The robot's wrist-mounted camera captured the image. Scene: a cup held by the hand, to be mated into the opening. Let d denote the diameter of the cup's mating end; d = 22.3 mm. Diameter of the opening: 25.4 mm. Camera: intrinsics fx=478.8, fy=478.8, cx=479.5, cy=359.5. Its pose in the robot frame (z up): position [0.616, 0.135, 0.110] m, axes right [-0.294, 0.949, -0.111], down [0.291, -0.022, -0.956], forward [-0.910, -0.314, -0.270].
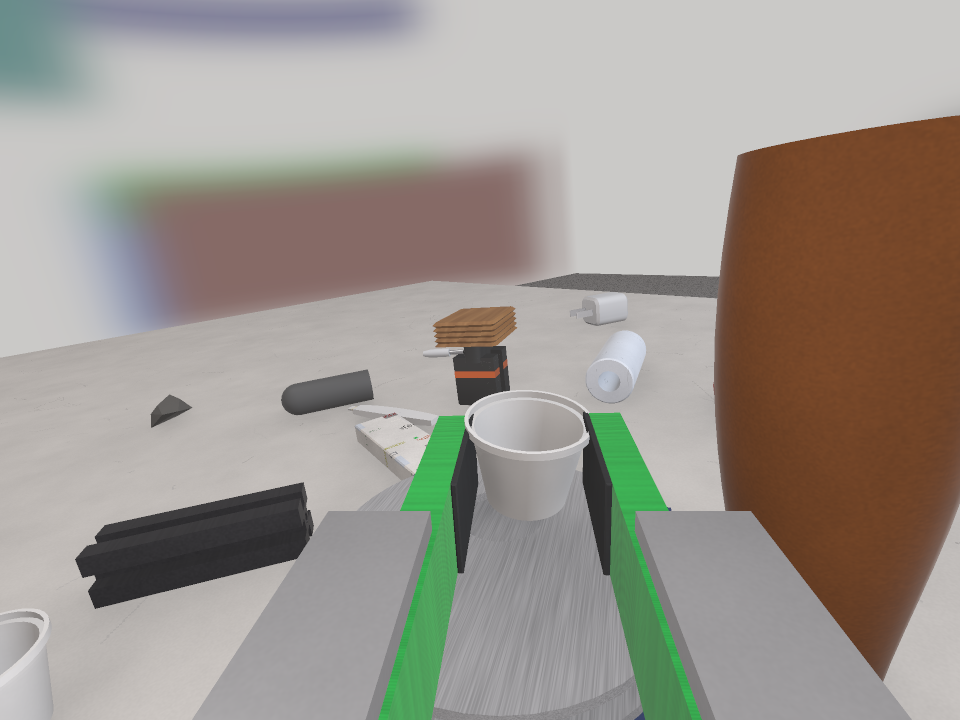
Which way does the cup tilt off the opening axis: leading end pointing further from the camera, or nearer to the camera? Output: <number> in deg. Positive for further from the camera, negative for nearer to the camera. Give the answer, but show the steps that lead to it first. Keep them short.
Leading end at [525, 493]
20 mm back along its center line: [528, 432]
If it were straight, that would be at [525, 429]
The difference has a component of 2.9 px nearer to the camera
At about 1.63 px/mm, that's 2.9 / 1.63 = 1.8 mm
Its tail end leans asin(1.8 / 20) = 5° that way, so its leading end points further from the camera
Answer: 5
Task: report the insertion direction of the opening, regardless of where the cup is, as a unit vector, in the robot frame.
[0.00, -0.08, -1.00]
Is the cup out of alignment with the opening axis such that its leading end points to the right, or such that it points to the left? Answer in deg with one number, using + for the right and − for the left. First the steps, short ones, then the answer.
Leading end at [525, 493]
20 mm back along its center line: [528, 432]
If it were straight, that would be at [525, 429]
The difference has a component of 2.6 px to the right
At about 3.74 px/mm, that's 2.6 / 3.74 = 0.7 mm
Its tail end leans asin(0.7 / 20) = 2° that way, so its leading end points to the left
Answer: -2
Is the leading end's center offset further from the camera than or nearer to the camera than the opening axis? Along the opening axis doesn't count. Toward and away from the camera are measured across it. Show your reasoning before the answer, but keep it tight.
Leading end at [525, 493], opening at [501, 513]
Gap along the axis ≈ 10.2 mm
Pushed straight in, it lands at [526, 524]
Its miss has a component of 10.4 px nearer to the camera
Scale that way ≈ 2.08 px/mm
Offset = 10.4 / 2.08 = 5.0 mm
Answer: nearer
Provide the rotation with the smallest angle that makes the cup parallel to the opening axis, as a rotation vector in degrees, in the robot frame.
[3, -4, 0]
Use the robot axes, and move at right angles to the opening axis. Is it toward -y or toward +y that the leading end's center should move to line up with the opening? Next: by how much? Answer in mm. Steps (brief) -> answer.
Move to the right ≈ -7.3 mm, along [-0.24, 0.97, -0.07]
Move further from the camera ≈ 5.0 mm, along [-0.97, -0.24, 0.02]
y: -7.3 × 0.97 + 5.0 × -0.24 = -8.3 mm
Answer: -y, 8.3 mm
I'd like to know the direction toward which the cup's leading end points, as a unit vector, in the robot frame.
[-0.08, -0.13, -0.99]
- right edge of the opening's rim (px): [543, 513]
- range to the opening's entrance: 15.1 cm
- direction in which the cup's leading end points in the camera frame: [0.01, 0.93, 0.38]
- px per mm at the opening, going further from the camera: 2.0
